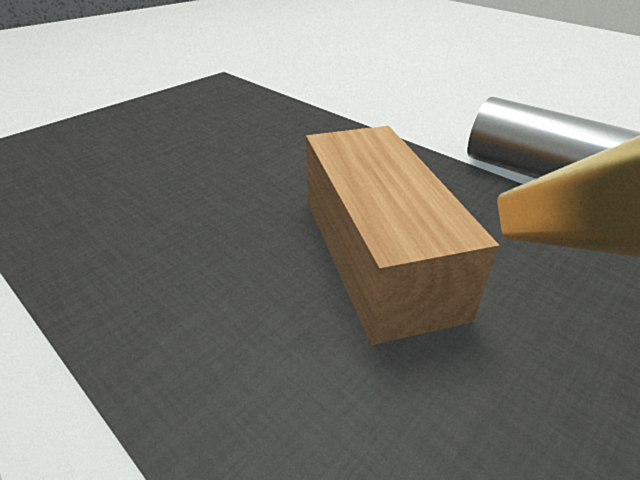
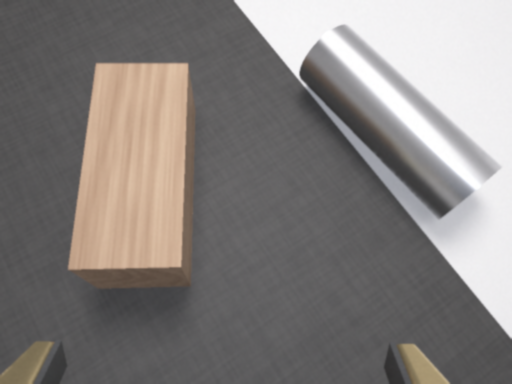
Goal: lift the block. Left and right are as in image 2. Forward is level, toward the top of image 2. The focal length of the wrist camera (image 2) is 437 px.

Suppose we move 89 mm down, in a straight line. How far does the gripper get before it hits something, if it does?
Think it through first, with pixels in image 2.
Path of the gripper's tip: (227, 353) to (231, 362)
Height above the table: 83 mm to -6 mm
After 80 mm, a finger hits the table at (333, 370).
Answer: About 80 mm

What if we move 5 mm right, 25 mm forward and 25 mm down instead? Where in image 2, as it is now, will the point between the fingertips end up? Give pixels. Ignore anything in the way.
(245, 282)

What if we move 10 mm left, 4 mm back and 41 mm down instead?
(203, 369)

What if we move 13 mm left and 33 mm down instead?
(193, 358)

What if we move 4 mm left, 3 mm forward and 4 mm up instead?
(211, 342)

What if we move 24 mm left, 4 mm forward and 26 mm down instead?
(159, 343)

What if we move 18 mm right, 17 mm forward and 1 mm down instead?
(288, 295)
